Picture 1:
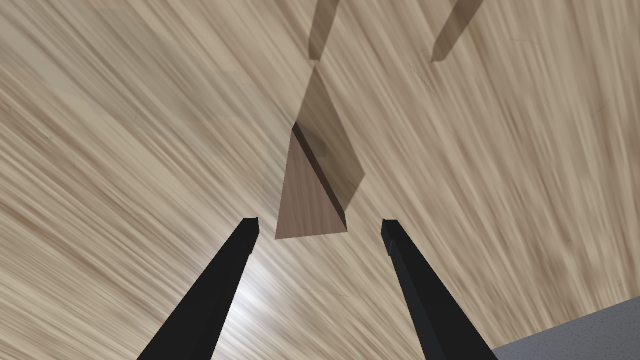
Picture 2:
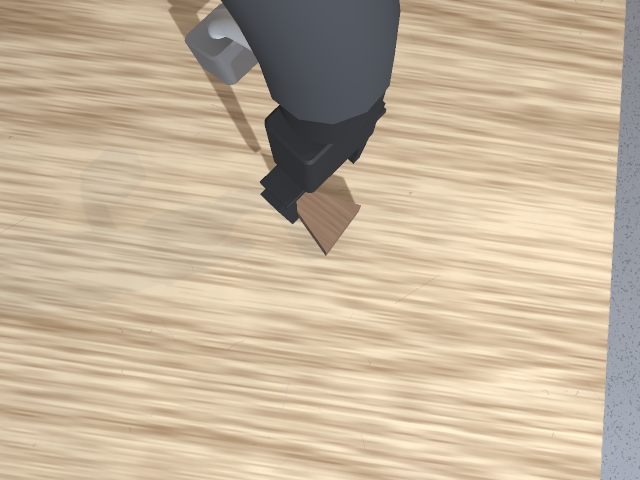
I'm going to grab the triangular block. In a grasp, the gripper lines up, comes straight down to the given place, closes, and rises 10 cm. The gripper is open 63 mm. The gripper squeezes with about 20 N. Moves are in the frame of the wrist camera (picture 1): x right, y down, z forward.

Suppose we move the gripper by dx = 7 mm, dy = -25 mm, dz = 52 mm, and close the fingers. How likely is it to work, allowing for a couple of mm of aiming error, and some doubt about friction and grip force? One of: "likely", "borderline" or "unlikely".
borderline

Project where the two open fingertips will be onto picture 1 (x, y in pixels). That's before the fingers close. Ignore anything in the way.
(286, 177) and (374, 178)

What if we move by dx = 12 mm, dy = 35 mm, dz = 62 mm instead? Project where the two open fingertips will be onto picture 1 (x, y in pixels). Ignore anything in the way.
(294, 256) and (377, 257)

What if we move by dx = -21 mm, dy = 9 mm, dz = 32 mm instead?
(239, 229) and (336, 231)

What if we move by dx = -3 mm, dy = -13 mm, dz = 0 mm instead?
(252, 199) and (375, 200)

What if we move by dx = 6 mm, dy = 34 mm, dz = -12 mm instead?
(264, 301) and (400, 303)

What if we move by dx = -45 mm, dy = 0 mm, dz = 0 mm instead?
(170, 224) and (293, 225)

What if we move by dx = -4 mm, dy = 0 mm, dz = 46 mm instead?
(268, 212) and (358, 213)

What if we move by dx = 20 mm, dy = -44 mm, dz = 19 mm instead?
(300, 144) and (407, 146)
